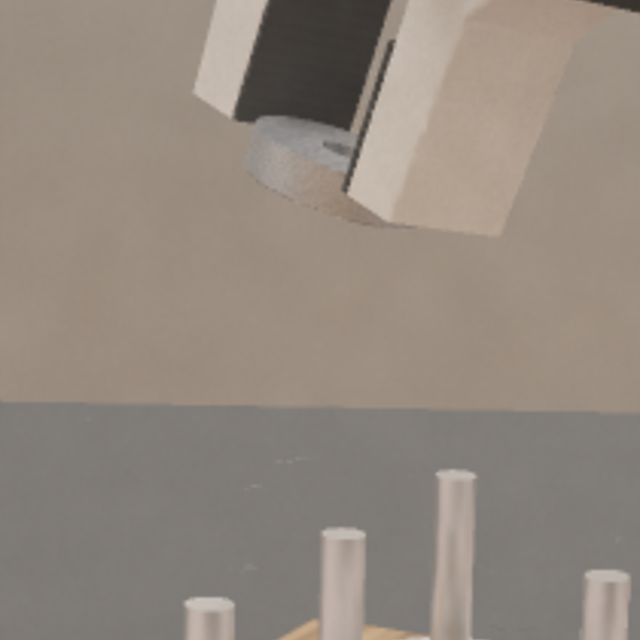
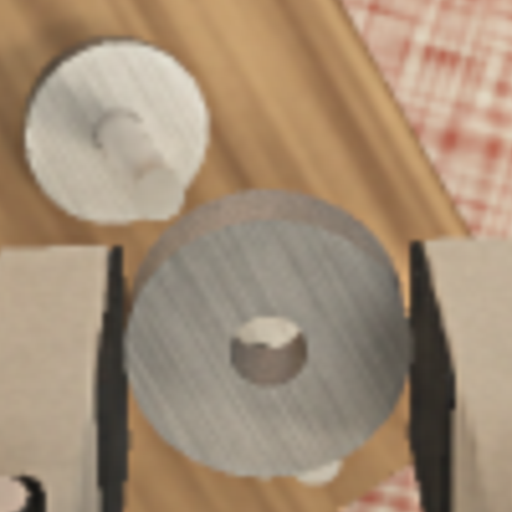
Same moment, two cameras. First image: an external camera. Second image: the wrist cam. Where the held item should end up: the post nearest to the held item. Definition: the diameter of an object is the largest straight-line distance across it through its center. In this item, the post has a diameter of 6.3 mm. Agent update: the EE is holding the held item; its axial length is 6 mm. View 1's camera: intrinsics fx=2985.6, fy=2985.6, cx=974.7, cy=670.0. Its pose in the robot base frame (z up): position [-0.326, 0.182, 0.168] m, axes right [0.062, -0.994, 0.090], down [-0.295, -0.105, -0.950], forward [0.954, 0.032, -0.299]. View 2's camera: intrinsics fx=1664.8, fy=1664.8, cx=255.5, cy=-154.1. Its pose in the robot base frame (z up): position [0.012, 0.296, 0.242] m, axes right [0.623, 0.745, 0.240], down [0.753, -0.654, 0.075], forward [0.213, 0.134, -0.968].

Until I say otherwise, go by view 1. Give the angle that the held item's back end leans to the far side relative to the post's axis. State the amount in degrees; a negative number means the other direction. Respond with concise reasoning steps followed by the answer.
If it were straight, the held item would be seen about 81° from end-on
It's seen about 77° from end-on
Its back end leans 81 - 77 = 4° to the near side, so its leading end points to the far side
Final answer: -4
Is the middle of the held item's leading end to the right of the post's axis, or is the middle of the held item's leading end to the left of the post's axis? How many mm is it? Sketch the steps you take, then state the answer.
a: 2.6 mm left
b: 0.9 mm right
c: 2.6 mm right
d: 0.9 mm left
Leading end at (333, 193), post at (343, 533)
Gap along the axis ≈ 48.3 mm
Pushed straight on, it lands at (324, 534)
Its miss has a component of 19.1 px left
Scale that way ≈ 7.23 px/mm
Offset = 19.1 / 7.23 = 2.6 mm
Final answer: a
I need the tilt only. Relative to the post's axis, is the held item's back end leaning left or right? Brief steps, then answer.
Leading end at (333, 193)
10 mm back along its center line: (355, 125)
If it were straight, that would be at (335, 120)
The difference has a component of 19.9 px right
At about 7.55 px/mm, that's 19.9 / 7.55 = 2.6 mm
Its back end leans asin(2.6 / 10) = 15° that way, so its leading end points left
Final answer: Right
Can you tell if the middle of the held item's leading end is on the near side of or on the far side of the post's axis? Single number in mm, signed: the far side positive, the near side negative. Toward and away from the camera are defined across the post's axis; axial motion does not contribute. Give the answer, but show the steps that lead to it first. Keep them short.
View 1: leading end at (333, 193), post at (343, 533)
View 2: leading end at (266, 314), post at (158, 195)
Let g be the gap along the axis, d the offset away from view 1's camera, and s the offset to the right in view 1
s ≈ -2.6 mm
In view 1 it looks 46.3 mm out along the axis: 0.96 g + 0.27 d = 46.3
In view 2 it looks 14.3 mm out along the axis: 0.33 g + 0.87 d + 0.36 s = 14.3
Solving: g = 48.5 mm, d = -0.9 mm
Final answer: -0.9
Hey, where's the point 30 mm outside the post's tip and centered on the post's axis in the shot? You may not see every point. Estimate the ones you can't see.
(349, 325)
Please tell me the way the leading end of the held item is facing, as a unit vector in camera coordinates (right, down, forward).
[-0.36, 0.88, 0.30]
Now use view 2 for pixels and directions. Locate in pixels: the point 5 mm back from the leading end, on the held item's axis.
(268, 344)
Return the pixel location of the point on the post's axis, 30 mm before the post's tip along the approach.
(213, 277)
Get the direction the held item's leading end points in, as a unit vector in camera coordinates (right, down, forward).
[-0.02, -0.25, 0.97]
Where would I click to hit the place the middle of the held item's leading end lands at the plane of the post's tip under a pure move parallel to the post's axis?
(166, 173)
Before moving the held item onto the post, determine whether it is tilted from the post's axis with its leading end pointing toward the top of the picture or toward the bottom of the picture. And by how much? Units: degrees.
Up, 10°
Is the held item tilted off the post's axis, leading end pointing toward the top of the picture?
Yes
